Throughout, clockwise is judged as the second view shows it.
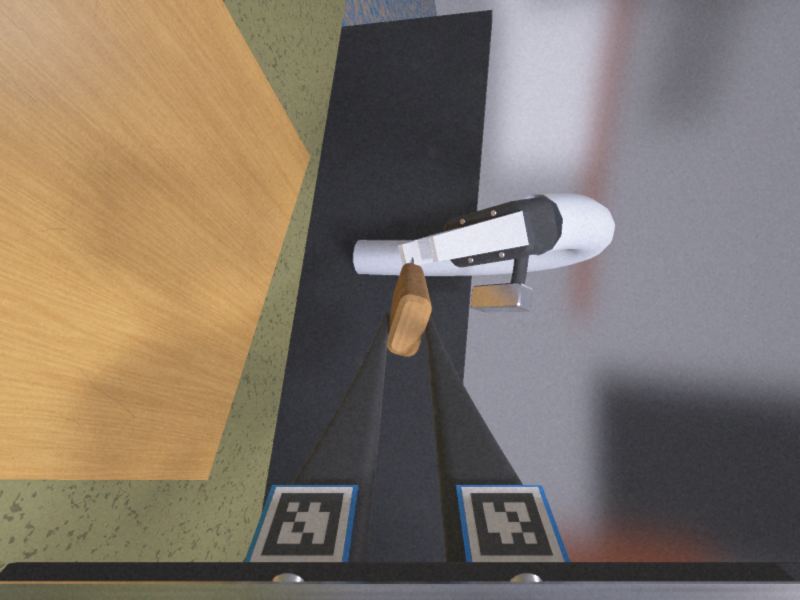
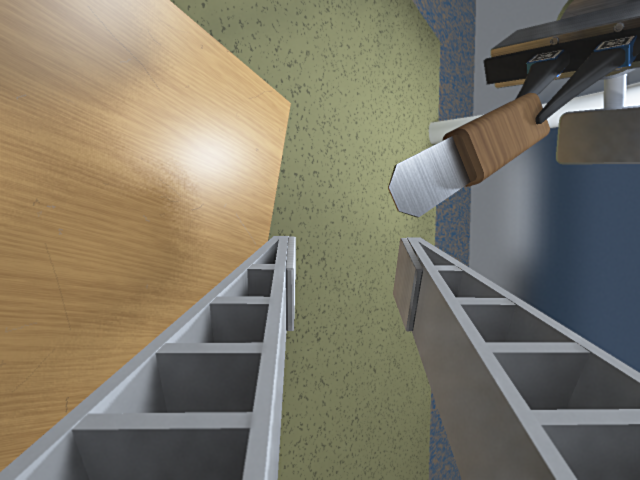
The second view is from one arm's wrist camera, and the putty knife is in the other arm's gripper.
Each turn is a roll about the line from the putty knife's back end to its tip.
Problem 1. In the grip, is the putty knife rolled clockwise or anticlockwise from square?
anticlockwise
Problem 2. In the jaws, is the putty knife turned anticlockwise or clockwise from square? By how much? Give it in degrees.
17.9° anticlockwise
